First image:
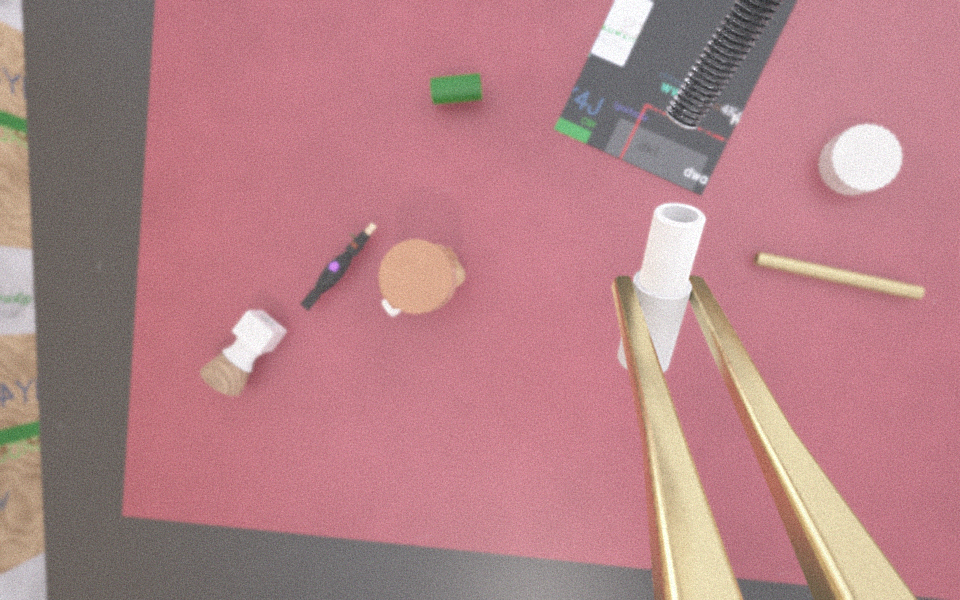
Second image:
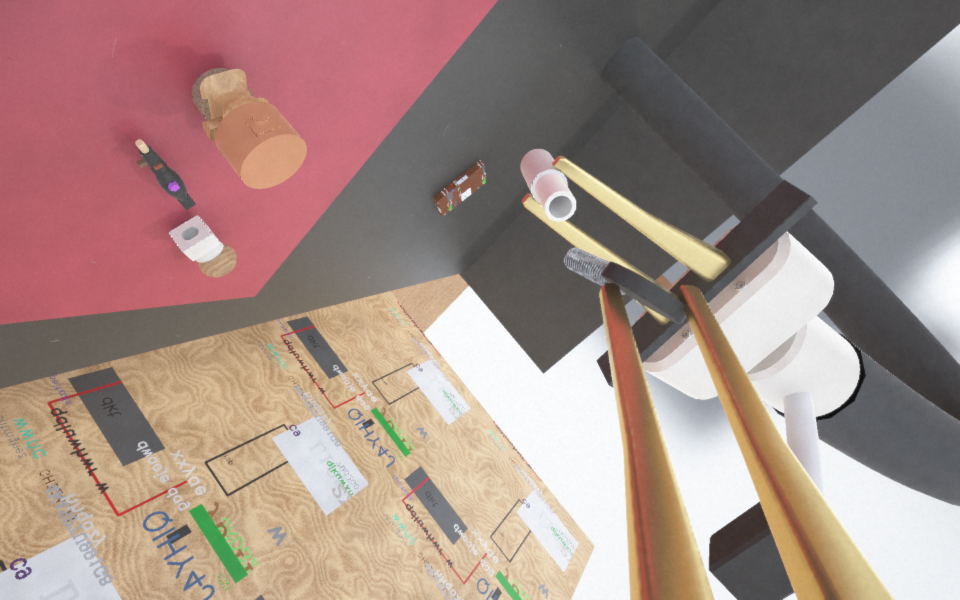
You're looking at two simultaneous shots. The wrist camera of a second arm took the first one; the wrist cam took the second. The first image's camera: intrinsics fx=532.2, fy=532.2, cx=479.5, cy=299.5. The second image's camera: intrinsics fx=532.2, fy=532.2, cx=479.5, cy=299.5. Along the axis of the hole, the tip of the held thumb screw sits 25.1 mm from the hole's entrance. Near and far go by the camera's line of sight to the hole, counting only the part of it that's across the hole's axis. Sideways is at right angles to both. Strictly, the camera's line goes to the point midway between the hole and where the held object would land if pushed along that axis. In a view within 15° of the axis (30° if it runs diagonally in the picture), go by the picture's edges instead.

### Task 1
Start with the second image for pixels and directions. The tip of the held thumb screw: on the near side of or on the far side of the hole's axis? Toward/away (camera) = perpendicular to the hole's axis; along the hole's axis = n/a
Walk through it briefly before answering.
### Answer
The second image: tip at (573, 258), hole at (560, 207)
The first image: tip at (680, 119), hole at (679, 213)
Let g be the gap along the axis, d the offset away from the second image's camera, and s the offset to the right in the second image
s ≈ -4.6 mm
In the second image it looks 17.6 mm out along the axis: 0.44 g + 0.9 d + 0.02 s = 17.6
In the first image it looks 19.3 mm out along the axis: 0.9 g - 0.44 d = 19.3
Solving: g = 25.1 mm, d = 7.4 mm
Answer: Far side

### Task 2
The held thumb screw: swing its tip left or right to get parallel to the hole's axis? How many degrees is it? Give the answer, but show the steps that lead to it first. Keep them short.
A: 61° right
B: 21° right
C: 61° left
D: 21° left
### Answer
Tip at (573, 258)
30 mm back along its center line: (628, 285)
If it were straight, that would be at (597, 305)
The difference has a component of 37.2 px right
At about 3.43 px/mm, that's 37.2 / 3.43 = 10.8 mm
Its rear end leans asin(10.8 / 30) = 21° that way, so its tip points left
Answer: B

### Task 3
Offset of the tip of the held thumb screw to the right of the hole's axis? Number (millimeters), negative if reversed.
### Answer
-4.6
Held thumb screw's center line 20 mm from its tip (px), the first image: (742, 25)
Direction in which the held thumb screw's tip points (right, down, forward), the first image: [-0.33, 0.65, 0.68]
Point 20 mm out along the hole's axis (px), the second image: (573, 229)
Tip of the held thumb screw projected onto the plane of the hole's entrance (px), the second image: (558, 228)
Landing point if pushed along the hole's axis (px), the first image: (656, 223)

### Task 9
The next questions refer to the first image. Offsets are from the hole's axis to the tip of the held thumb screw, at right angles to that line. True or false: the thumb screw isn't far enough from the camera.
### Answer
True

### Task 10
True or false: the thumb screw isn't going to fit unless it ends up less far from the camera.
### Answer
False
